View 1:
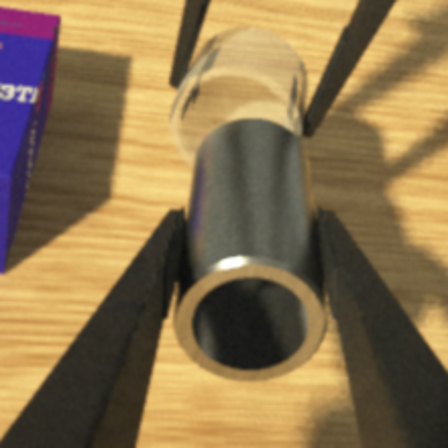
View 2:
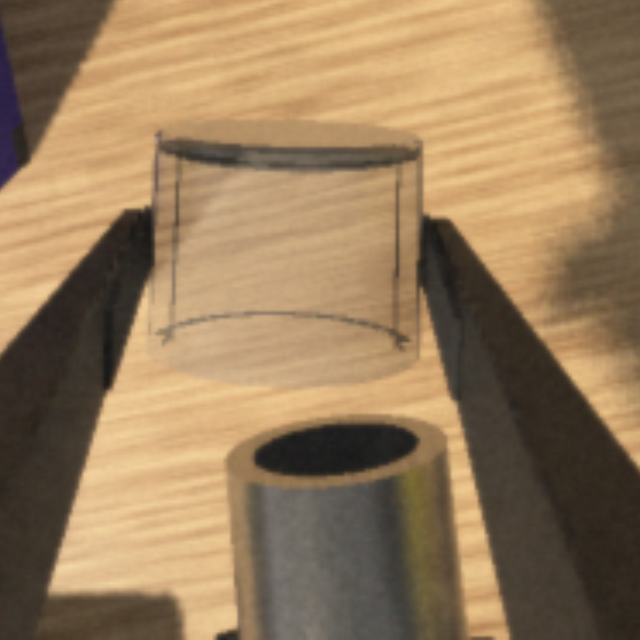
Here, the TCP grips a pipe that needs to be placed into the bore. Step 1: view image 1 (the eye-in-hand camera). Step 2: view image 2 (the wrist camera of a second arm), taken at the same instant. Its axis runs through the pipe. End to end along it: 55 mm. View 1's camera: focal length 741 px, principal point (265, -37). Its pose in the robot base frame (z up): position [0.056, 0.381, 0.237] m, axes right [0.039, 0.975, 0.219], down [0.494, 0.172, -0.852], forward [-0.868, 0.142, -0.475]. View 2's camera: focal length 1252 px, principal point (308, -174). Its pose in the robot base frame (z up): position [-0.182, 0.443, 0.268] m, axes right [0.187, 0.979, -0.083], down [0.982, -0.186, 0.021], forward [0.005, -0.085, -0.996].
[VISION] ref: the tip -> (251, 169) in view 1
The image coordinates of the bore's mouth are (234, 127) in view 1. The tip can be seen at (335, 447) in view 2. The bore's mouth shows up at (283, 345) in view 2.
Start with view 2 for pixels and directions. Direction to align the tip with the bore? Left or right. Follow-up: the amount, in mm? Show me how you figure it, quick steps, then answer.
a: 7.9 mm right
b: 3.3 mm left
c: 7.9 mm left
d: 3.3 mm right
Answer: Tip at (335, 447), bore at (283, 345)
Gap along the axis ≈ 14.1 mm
Pushed straight in, it lands at (338, 344)
Its miss has a component of 55.2 px right
Scale that way ≈ 6.98 px/mm
Offset = 55.2 / 6.98 = 7.9 mm
=> c
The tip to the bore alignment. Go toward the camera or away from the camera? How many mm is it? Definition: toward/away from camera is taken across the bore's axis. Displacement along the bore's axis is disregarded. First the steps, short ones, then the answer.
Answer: View 2: tip at (335, 447), bore at (283, 345)
View 1: tip at (251, 169), bore at (234, 127)
Let g be the gap along the axis, d the offset away from view 2's camera, and s the offset to the right in view 2
s ≈ 7.9 mm
In view 2 it looks 13.3 mm out along the axis: 0.97 g - 0.26 d + 0.01 s = 13.3
In view 1 it looks 9.1 mm out along the axis: 0.53 g + 0.85 d + 0.03 s = 9.1
Solving: g = 14.1 mm, d = 1.7 mm
=> Toward, 1.7 mm
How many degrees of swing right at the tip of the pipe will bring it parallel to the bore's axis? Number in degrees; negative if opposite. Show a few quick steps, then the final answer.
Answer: Tip at (335, 447)
20 mm back along its center line: (350, 600)
If it were straight, that would be at (331, 598)
The difference has a component of 18.6 px right
At about 7.15 px/mm, that's 18.6 / 7.15 = 2.6 mm
Its tail end leans asin(2.6 / 20) = 7° that way, so its tip points left
=> 7
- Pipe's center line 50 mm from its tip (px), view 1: (250, 305)
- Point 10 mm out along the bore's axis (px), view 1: (228, 146)
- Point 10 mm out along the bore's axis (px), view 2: (280, 419)
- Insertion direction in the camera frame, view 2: [0.03, -0.99, 0.14]
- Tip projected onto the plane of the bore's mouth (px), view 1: (258, 141)
